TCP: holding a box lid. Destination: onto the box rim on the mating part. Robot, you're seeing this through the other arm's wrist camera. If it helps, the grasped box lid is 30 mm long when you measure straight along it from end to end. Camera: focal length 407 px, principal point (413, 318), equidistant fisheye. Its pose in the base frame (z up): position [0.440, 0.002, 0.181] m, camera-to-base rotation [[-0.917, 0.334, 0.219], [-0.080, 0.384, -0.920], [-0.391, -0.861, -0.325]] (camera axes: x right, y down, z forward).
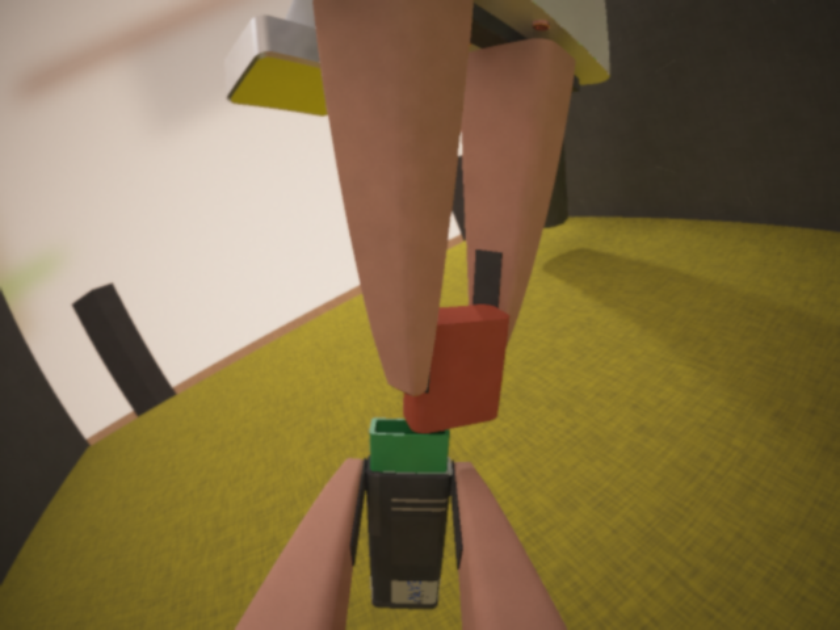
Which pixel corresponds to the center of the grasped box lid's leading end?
(450, 415)

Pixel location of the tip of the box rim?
(409, 426)

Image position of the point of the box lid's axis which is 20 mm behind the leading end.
(455, 351)

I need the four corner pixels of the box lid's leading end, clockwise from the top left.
(399, 410), (480, 397), (502, 419), (414, 435)

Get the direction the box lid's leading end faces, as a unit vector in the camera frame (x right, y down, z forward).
[-0.03, 0.95, 0.31]

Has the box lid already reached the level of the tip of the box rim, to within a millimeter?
yes

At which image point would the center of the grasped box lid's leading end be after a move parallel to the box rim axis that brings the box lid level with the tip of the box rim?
(450, 417)

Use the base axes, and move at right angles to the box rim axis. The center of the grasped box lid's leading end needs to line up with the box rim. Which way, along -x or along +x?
+x

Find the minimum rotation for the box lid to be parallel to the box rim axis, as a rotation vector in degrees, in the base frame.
[2, 0, 1]

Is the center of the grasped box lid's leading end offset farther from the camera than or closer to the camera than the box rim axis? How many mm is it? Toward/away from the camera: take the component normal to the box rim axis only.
6.3 mm farther

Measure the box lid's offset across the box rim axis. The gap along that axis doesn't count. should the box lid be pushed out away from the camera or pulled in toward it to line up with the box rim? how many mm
pulled in toward the camera, 6.3 mm

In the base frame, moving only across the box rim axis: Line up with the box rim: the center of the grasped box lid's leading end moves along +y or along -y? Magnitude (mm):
6.4 mm +y

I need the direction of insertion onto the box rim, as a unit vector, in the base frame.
[0.41, 0.13, -0.90]

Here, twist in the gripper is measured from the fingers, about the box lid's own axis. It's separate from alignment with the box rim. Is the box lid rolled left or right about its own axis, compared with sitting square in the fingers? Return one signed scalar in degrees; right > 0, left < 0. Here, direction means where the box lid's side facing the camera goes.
-26

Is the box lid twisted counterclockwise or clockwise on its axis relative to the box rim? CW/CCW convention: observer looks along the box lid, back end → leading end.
counterclockwise

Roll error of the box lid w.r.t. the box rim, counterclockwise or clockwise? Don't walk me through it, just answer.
counterclockwise

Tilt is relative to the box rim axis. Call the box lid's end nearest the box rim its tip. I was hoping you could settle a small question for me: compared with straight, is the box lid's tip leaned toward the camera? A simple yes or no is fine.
No

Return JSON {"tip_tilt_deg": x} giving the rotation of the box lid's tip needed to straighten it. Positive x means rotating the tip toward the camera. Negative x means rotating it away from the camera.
{"tip_tilt_deg": 3}

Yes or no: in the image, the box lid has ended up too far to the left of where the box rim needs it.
No

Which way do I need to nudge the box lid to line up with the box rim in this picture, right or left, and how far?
Left, 11.2 mm

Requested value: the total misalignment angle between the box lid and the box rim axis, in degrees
3
